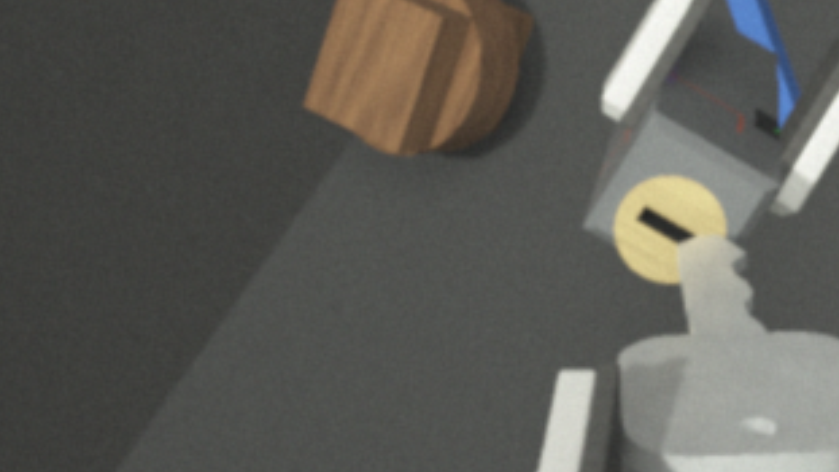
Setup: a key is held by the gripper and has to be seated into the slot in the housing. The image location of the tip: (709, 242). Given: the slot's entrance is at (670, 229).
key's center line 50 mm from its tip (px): (754, 436)
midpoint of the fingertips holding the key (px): (752, 429)
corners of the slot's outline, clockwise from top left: (644, 204), (705, 239), (695, 254), (635, 219)
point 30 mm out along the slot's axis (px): (655, 315)
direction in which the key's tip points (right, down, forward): [-0.11, -0.28, 0.95]
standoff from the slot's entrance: 5.5 mm
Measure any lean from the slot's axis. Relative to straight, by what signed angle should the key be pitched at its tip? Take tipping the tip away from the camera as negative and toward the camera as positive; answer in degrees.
-3°
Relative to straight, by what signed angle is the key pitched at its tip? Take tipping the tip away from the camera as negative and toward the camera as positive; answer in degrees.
+3°
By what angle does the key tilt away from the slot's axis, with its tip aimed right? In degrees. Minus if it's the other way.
-8
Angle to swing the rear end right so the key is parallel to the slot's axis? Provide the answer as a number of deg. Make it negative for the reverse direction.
-8
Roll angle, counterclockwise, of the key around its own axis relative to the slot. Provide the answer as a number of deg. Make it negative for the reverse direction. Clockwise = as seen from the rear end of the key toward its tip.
+30
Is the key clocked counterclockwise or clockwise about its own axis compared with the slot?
counterclockwise
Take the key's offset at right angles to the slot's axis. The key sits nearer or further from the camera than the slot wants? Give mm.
Nearer, 0.9 mm.
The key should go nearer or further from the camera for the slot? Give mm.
Further, 0.9 mm.
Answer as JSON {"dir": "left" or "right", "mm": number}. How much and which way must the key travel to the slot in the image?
{"dir": "left", "mm": 5.2}
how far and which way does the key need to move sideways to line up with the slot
5.2 mm left
